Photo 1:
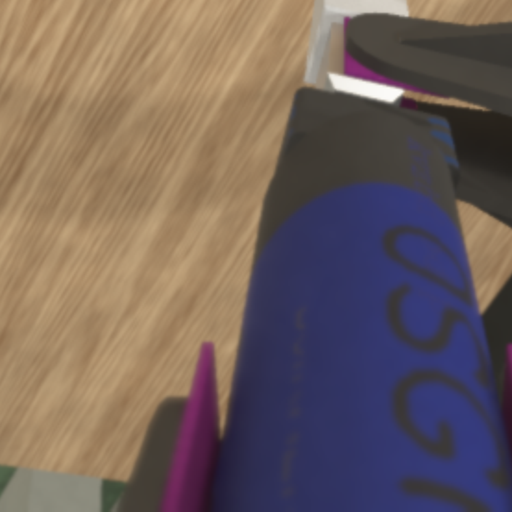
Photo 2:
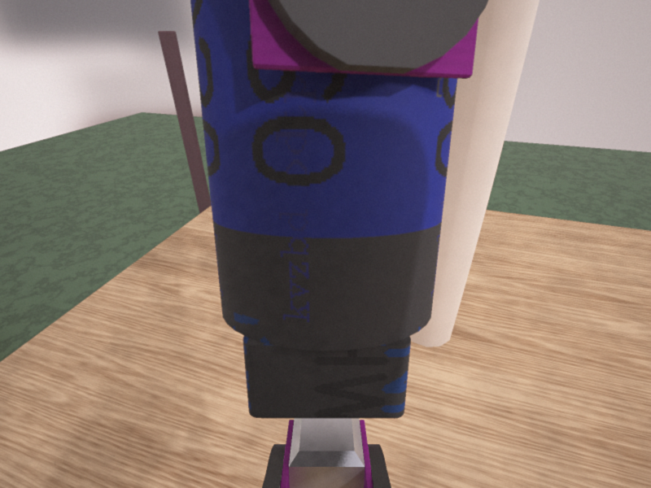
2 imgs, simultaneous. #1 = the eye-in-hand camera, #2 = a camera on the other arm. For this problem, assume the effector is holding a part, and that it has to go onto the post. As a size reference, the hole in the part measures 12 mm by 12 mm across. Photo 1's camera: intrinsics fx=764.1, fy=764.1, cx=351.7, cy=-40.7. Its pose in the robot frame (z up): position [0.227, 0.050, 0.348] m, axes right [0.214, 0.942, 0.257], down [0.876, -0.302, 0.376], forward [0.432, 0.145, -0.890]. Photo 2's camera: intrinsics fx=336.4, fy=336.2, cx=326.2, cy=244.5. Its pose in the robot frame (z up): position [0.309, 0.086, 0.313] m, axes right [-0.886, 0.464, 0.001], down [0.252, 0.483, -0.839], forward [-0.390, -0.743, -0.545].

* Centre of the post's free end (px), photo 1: (356, 120)
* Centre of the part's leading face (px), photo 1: (355, 166)
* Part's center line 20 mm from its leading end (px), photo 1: (356, 276)
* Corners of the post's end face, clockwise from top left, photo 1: (335, 88), (392, 101), (377, 151), (321, 138)
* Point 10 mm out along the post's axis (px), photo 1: (356, 160)
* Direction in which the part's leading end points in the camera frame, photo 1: [0.00, -0.32, 0.95]
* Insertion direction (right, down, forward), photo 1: [0.00, -0.33, 0.95]
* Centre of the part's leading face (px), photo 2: (326, 368)
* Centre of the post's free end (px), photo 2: (326, 428)
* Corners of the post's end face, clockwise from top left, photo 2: (302, 408), (350, 408), (354, 450), (298, 450)
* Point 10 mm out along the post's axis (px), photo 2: (326, 377)
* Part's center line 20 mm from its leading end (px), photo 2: (327, 244)
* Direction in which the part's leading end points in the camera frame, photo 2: [0.00, 0.95, 0.30]
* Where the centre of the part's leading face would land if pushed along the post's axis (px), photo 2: (326, 427)
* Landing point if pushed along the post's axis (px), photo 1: (355, 120)
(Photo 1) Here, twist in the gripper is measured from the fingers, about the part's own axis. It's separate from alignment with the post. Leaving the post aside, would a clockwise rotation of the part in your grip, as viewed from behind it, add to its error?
Yes
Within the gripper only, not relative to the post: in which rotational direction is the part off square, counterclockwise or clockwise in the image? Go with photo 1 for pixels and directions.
Clockwise
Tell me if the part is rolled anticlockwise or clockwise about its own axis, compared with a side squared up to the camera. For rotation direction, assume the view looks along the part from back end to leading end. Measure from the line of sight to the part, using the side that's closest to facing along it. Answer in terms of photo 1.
Clockwise
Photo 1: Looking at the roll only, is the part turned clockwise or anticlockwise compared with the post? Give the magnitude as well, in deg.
0°
